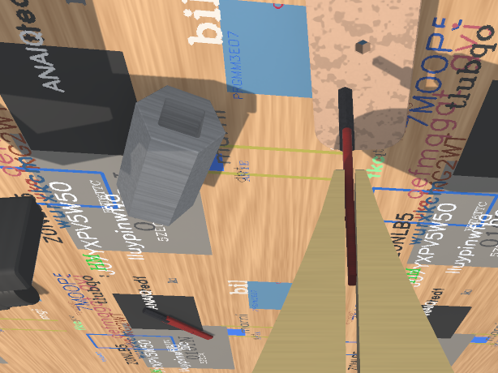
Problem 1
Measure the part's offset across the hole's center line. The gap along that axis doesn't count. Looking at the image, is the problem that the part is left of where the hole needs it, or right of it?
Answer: It's left of it.
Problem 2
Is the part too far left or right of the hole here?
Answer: left
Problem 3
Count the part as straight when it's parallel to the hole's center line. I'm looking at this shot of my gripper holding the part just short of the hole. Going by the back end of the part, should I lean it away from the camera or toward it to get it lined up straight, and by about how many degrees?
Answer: Toward the camera, 5°
